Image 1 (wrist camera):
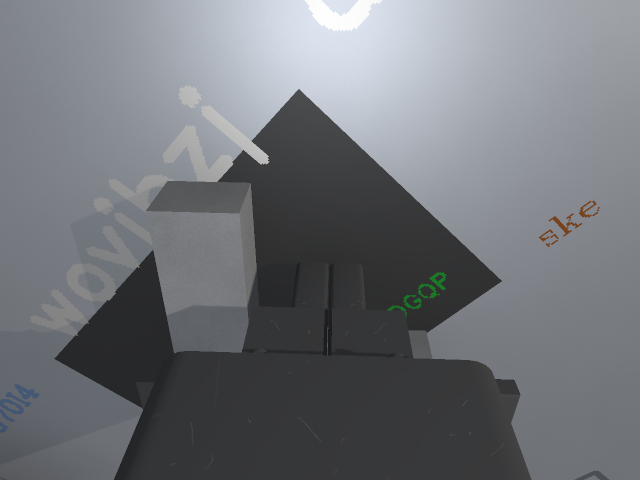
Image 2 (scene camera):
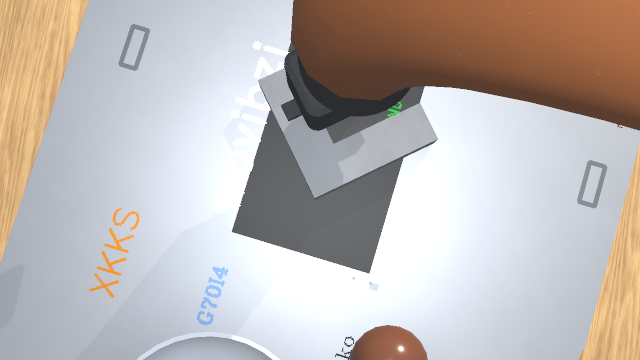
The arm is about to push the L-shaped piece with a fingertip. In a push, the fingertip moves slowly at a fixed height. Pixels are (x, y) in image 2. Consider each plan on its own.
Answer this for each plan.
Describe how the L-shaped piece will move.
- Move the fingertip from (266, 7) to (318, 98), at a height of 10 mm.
It slides along with almost no turn.
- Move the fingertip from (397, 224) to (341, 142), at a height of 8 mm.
It slides along with almost no turn.
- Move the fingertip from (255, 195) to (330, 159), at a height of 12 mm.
It slides, and turns counterclockwise by about 10° (seen from above).
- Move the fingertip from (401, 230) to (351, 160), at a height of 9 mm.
It slides along with almost no turn.
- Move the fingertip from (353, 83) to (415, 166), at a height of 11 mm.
It slides, and turns clockwise by about 35° (seen from above).
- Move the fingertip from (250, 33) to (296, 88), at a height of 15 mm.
It slides along with almost no turn.
